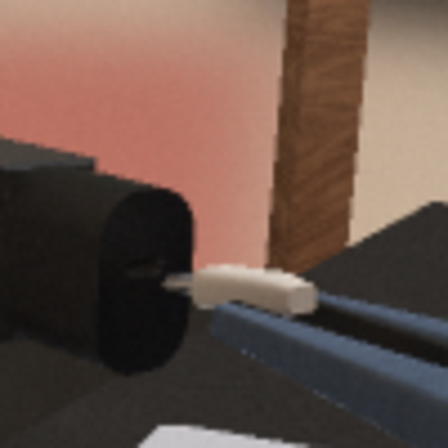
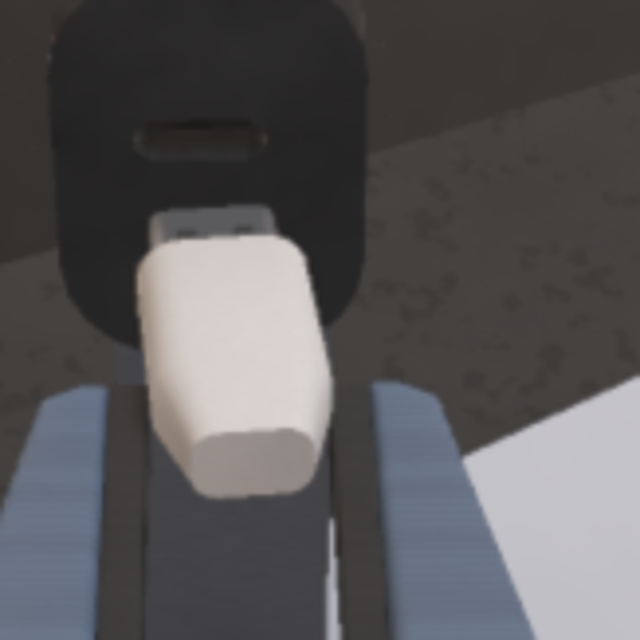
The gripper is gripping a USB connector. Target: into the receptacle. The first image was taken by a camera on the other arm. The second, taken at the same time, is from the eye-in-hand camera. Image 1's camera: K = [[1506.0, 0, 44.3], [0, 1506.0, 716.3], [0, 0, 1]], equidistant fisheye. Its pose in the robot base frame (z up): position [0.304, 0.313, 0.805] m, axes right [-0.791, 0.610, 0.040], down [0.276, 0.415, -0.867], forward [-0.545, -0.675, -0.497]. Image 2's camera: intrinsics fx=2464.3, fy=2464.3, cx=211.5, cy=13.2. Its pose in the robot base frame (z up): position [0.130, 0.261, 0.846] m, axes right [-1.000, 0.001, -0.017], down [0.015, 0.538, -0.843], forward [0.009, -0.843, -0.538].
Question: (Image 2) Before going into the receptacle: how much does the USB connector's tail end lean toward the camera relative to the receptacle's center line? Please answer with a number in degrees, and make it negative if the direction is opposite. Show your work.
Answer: If it were straight, the USB connector would be seen about 37° from end-on
It's seen about 31° from end-on
Its tail end leans 37 - 31 = 6° toward the camera, so its tip points away from the camera
Answer: 6
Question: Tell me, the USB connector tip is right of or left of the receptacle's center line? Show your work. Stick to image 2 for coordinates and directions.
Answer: Tip at (211, 222), receptacle at (200, 140)
Gap along the axis ≈ 8.3 mm
Pushed straight in, it lands at (211, 149)
Its miss has a component of 10.6 px right
Scale that way ≈ 14.58 px/mm
Offset = 10.6 / 14.58 = 0.7 mm
Answer: right
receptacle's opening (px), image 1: (144, 267)
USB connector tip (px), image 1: (179, 281)
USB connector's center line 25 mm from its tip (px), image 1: (297, 298)
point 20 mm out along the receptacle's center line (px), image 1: (225, 293)
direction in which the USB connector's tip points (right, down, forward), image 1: [-0.68, -0.29, 0.67]
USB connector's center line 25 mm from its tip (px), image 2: (250, 449)
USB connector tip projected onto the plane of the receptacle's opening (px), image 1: (147, 271)
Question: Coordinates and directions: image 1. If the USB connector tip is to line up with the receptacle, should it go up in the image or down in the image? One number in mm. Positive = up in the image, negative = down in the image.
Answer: 0.5
